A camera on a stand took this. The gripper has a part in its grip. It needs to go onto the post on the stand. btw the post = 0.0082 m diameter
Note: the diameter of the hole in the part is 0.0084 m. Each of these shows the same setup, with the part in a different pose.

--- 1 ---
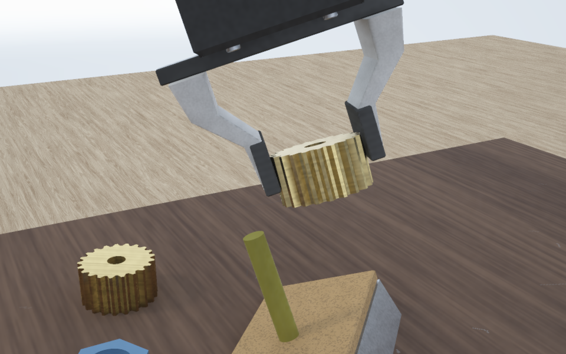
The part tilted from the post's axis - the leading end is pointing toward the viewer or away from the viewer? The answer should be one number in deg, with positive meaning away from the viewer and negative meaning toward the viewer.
-7

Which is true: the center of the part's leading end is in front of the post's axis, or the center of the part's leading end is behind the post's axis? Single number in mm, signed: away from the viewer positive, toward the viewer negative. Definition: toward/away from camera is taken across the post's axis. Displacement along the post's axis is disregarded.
1.3
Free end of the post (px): [253, 235]
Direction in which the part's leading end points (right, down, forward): [0.26, 0.96, 0.13]

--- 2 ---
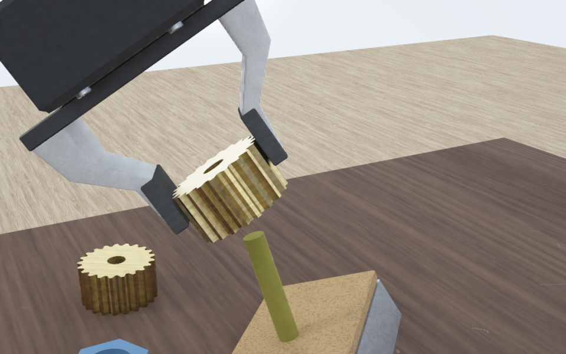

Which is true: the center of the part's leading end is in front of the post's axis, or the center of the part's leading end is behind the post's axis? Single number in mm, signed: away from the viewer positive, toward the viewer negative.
-18.4
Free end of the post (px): [253, 235]
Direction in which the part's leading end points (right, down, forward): [0.56, 0.79, 0.24]

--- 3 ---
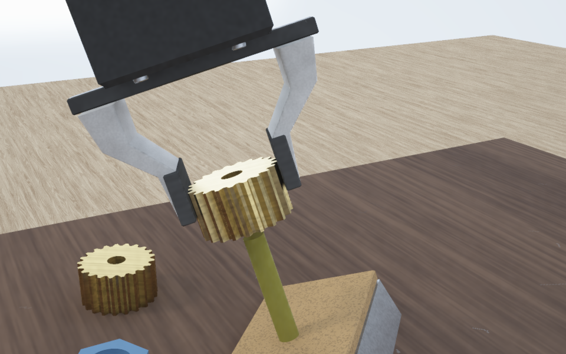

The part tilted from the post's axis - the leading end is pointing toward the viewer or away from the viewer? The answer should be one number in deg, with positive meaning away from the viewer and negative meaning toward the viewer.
0

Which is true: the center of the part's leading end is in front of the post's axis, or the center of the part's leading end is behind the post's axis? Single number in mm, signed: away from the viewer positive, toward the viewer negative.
0.0
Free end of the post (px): [253, 235]
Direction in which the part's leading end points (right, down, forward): [0.31, 0.92, 0.25]

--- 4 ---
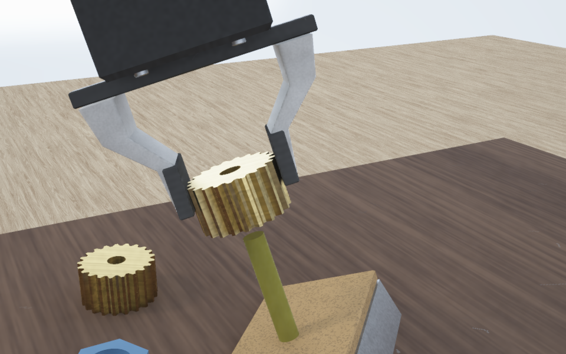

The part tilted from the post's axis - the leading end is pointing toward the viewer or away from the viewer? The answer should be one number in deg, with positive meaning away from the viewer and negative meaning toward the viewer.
1

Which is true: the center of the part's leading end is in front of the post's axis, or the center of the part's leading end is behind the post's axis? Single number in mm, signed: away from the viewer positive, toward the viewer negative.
3.2
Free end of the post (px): [253, 235]
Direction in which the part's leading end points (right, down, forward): [0.32, 0.91, 0.26]

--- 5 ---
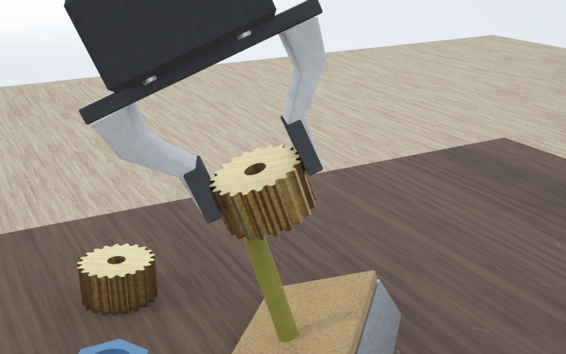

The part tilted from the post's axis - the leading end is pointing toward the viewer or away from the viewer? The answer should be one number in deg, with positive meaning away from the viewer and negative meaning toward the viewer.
12
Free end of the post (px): [253, 235]
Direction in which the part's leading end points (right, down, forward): [0.30, 0.84, 0.45]

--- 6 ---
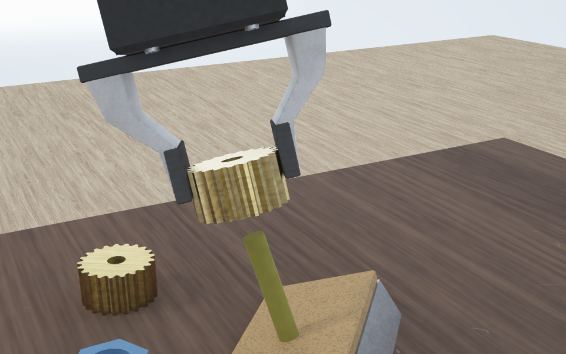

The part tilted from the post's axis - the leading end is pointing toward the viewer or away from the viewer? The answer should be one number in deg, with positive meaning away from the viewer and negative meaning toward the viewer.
-4

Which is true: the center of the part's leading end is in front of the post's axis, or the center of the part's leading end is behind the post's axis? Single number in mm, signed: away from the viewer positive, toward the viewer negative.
-0.1
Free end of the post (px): [253, 235]
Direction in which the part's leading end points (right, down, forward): [0.22, 0.96, 0.18]

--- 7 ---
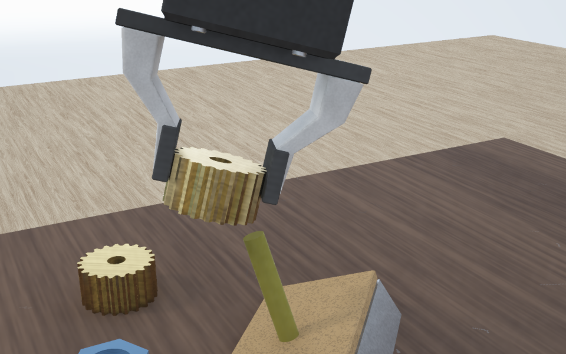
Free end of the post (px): [253, 235]
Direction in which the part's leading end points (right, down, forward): [-0.23, 0.95, 0.19]

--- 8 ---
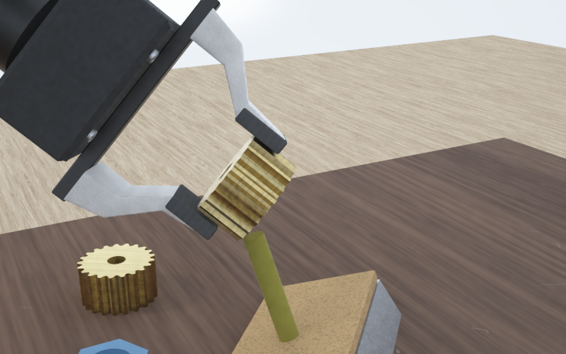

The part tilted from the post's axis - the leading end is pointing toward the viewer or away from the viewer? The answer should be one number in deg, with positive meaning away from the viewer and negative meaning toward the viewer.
-7

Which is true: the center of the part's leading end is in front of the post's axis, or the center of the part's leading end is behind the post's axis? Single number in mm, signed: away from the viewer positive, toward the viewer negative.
-1.8
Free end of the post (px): [253, 235]
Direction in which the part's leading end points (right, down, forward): [0.78, 0.62, 0.13]
